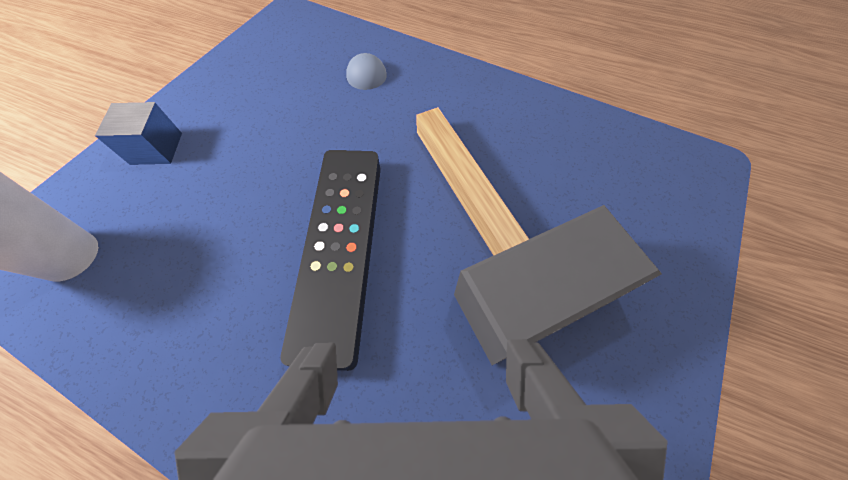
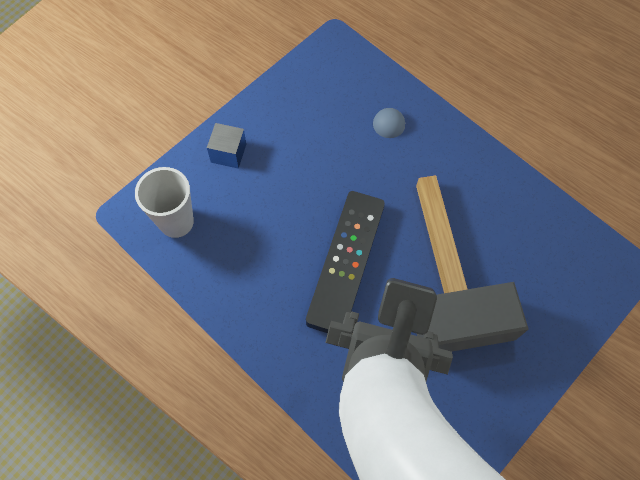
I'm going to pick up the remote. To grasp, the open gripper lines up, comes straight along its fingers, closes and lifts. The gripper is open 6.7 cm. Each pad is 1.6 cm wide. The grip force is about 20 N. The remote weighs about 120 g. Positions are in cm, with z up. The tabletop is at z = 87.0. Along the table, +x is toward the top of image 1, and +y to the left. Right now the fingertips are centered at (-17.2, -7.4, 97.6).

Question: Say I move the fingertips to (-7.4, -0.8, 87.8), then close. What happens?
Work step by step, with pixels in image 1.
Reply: Open fingertips: (295, 245) and (381, 244)
Their height above the table: 0.8 cm
Way in: clear.
The fingers overlap it by 1.8 cm from their tips.
Width at the pads: 4.7 cm
Once gripped, the pads press on it head-on.
Weight: about 120 g
Center of mass: (339, 247)
The pads can hold that.
Answer: It's held firmly, and lifts cleanly.

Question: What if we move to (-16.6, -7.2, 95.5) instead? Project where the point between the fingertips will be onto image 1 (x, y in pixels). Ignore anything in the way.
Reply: (417, 353)

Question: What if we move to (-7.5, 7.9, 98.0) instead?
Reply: (123, 161)

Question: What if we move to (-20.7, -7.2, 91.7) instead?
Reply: (418, 449)

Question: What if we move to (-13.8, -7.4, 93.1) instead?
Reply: (422, 308)

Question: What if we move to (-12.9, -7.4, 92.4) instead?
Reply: (422, 296)

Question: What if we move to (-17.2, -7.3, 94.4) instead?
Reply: (420, 371)

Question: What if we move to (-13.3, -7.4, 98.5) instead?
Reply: (422, 263)
